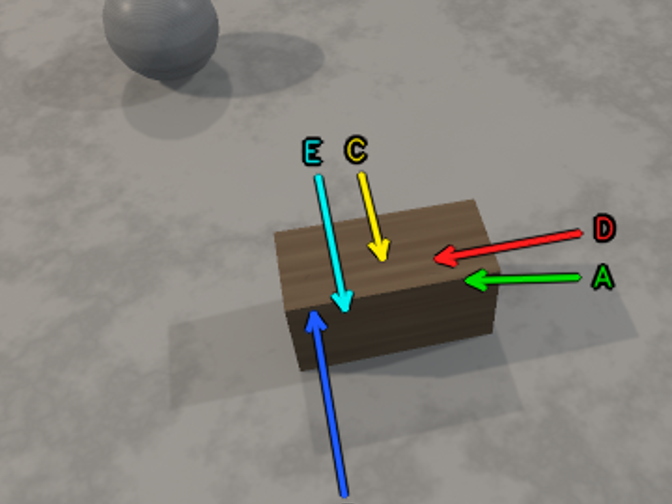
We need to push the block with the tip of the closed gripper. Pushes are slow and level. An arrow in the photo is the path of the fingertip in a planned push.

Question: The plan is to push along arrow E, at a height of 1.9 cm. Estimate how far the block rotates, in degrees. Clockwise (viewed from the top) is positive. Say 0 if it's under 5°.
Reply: -56
